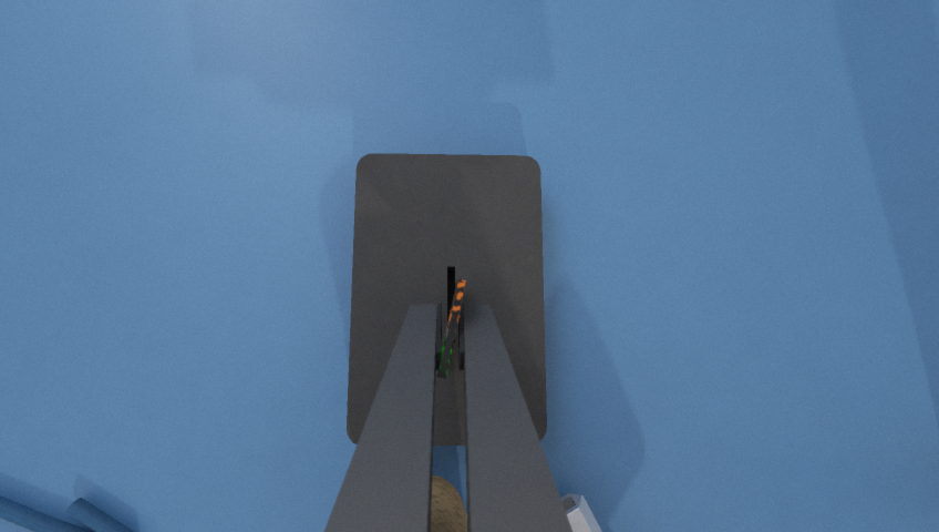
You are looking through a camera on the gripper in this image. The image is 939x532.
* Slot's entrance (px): (451,304)
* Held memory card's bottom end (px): (451,320)
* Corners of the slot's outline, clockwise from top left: (447,266), (455,266), (454,343), (446,343)
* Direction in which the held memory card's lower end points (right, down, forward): [-0.04, 0.08, 1.00]
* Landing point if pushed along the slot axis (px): (451,320)
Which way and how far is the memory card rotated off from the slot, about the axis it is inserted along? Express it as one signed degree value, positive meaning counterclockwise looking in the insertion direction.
-12°
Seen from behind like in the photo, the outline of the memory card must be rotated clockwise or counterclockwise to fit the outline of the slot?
counterclockwise
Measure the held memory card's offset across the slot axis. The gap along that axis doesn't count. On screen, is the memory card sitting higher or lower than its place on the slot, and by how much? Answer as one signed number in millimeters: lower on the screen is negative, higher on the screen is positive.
-5.2 mm
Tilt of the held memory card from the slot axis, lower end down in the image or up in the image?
Up
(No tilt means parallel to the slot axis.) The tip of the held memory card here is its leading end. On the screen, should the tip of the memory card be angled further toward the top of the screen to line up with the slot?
No
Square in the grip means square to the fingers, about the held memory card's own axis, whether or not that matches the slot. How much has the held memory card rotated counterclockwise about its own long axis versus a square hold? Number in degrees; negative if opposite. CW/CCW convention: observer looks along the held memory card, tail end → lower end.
-12
